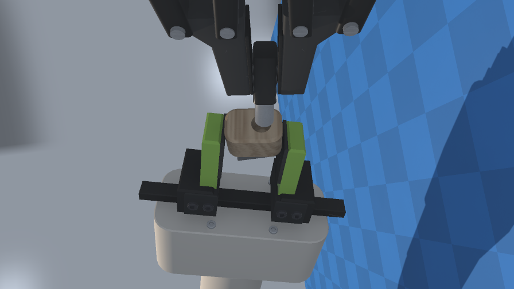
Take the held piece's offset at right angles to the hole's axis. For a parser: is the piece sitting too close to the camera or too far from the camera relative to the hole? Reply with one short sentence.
It is too close to the camera.
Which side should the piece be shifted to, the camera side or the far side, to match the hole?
The far side, 3.3 mm.
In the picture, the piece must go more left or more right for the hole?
More left
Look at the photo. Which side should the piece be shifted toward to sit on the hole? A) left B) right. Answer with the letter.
A
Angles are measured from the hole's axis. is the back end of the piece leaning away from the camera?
yes
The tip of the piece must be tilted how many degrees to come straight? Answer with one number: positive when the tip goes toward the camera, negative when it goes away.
-16.0°
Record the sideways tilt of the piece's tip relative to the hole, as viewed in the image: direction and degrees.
Left, 2.3°
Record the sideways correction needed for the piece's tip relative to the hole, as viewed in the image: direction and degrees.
Right, 2.3°
